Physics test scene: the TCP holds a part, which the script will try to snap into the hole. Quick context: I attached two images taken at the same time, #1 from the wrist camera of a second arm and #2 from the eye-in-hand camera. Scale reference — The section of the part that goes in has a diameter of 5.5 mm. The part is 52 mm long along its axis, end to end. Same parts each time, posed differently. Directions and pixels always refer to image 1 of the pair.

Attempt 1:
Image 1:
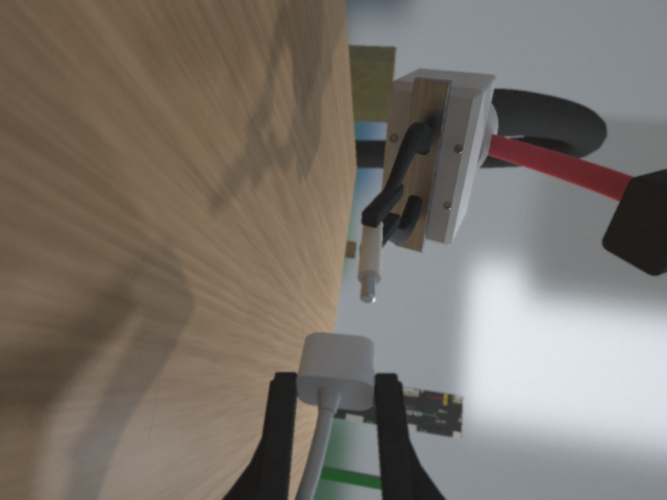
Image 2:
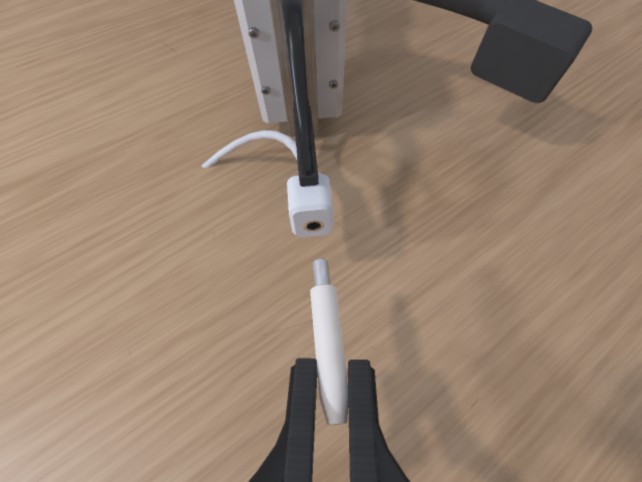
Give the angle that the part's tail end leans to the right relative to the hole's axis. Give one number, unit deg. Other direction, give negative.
0
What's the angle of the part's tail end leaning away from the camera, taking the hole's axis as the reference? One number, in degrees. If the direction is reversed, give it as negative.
0
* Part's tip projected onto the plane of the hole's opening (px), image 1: (364, 347)

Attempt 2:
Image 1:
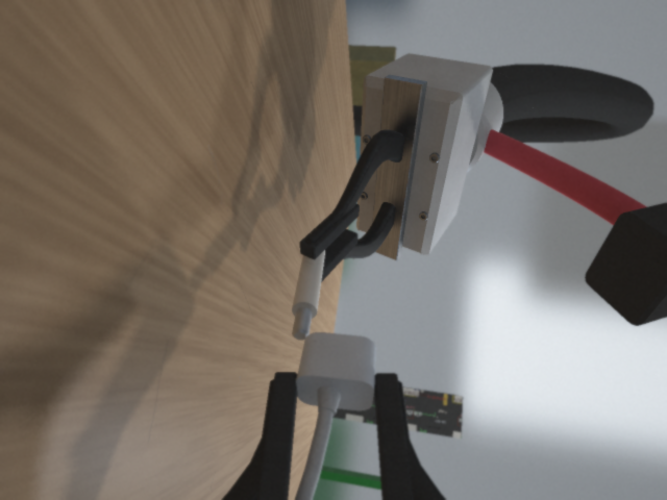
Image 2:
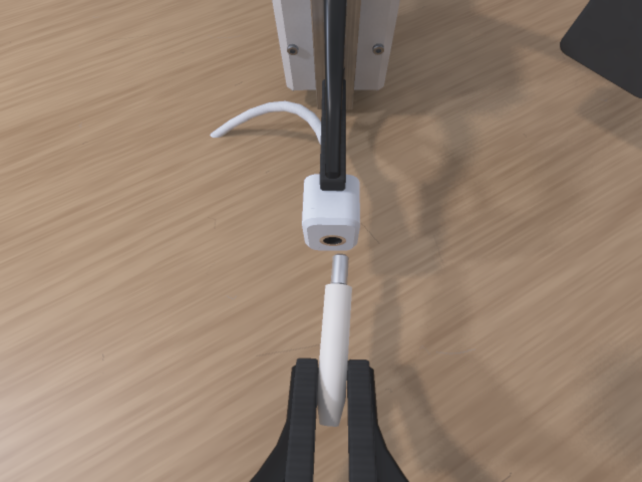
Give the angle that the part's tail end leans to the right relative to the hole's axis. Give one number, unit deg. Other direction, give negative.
-3
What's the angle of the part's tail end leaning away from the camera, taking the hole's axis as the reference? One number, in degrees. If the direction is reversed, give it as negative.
4
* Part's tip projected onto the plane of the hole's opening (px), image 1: (299, 337)

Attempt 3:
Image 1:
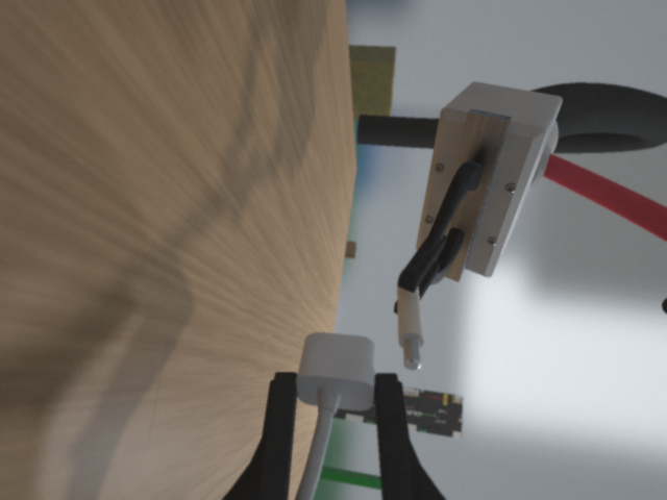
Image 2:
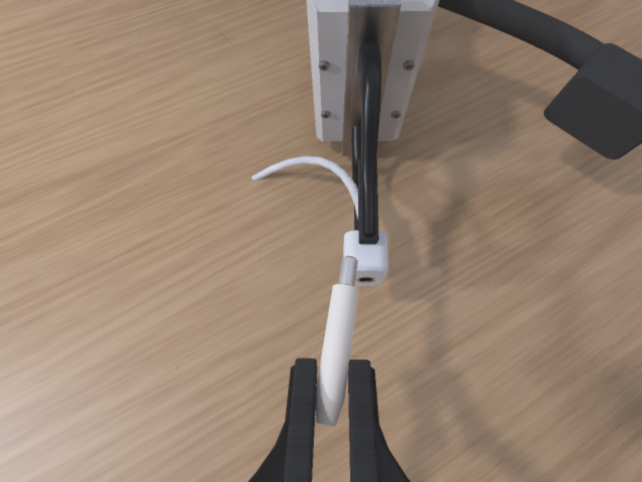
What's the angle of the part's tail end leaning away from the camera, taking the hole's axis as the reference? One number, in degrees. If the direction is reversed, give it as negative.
8
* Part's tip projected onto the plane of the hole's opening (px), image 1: (412, 367)

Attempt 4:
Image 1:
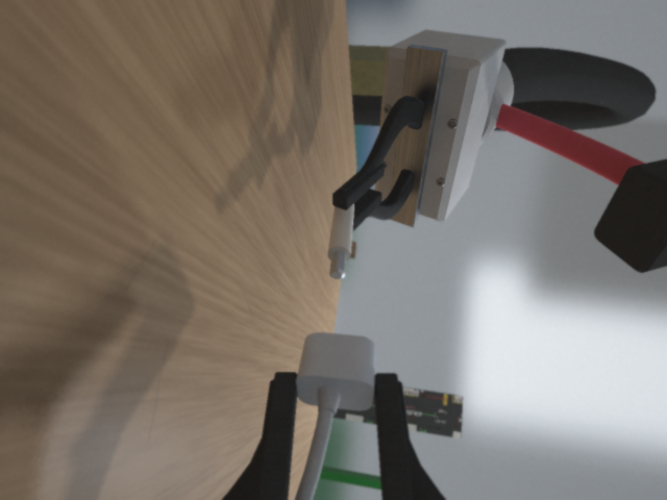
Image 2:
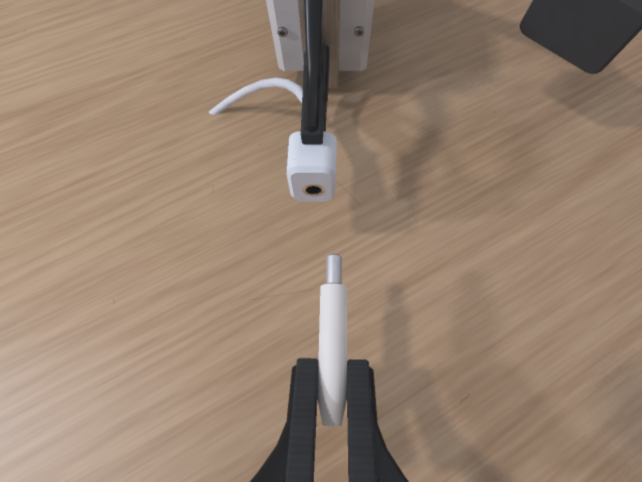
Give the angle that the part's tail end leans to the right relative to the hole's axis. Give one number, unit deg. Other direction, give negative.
-2
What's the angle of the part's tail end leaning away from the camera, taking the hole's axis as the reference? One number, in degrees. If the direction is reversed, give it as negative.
0
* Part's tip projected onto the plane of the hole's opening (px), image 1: (327, 330)

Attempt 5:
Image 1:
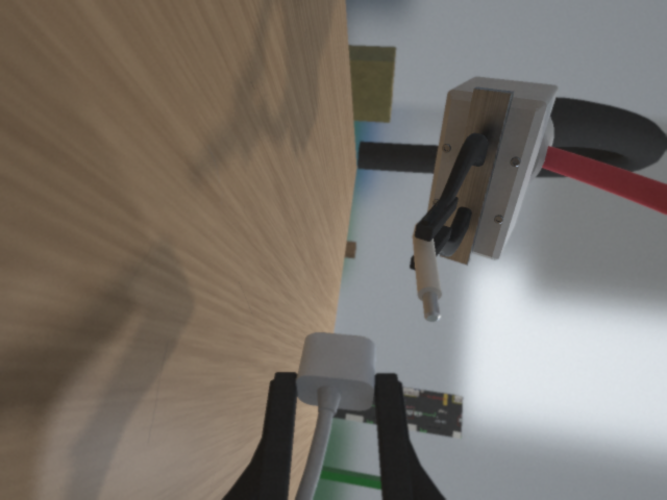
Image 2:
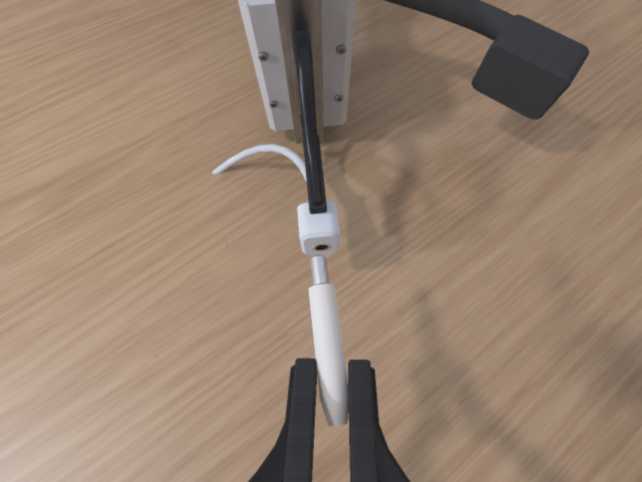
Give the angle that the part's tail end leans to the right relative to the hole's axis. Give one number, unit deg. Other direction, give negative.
-1
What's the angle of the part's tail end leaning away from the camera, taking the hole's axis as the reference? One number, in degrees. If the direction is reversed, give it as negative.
-1
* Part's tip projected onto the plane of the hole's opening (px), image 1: (436, 360)

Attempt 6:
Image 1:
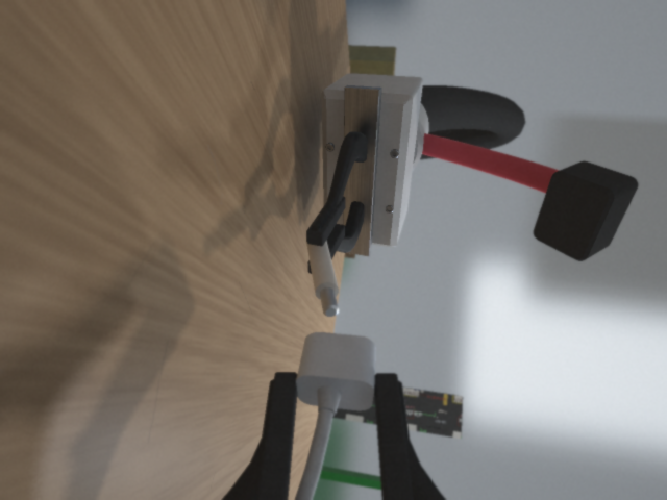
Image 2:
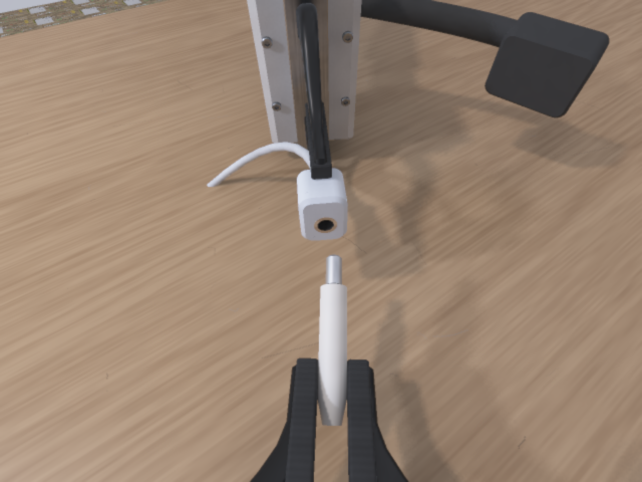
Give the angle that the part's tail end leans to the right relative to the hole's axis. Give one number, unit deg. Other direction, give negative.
-15
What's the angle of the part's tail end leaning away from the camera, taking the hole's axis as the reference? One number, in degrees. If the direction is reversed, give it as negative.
8
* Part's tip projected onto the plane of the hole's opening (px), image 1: (326, 341)
